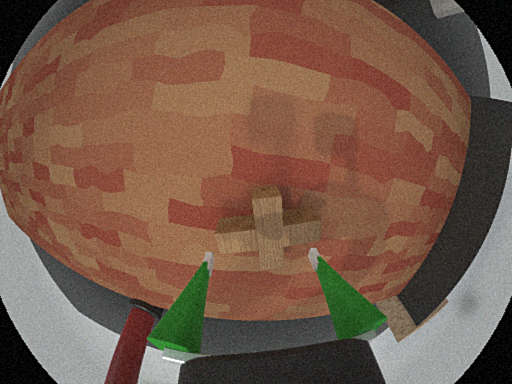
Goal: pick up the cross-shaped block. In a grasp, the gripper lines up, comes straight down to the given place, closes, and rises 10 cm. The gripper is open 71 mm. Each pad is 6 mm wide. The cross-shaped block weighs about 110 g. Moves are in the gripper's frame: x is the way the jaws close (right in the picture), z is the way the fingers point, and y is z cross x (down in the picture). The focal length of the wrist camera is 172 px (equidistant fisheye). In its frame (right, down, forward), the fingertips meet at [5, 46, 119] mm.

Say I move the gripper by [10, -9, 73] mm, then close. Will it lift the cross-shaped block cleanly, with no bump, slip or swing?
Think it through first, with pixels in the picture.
Open fingertips: [233, 202] and [298, 201]
Their height above the table: 16 mm
Way in: clear.
The fingers overlap it by 17 mm from their tips.
Width at the pads: 29 mm
Once gripped, the pads press on it about 5° from head-on.
Weight: about 110 g
Center of mass: [268, 230], 36 mm horizontally from the middle of where it's gripped
The pads can hold that.
Answer: Yes

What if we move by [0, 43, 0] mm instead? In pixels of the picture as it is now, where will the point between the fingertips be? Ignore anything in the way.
[260, 289]

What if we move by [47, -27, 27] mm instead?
[316, 204]

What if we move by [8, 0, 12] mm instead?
[271, 245]

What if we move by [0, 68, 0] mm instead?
[260, 303]

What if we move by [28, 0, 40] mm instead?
[288, 225]

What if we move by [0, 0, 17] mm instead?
[260, 241]

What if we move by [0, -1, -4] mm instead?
[262, 258]

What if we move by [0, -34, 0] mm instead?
[263, 215]
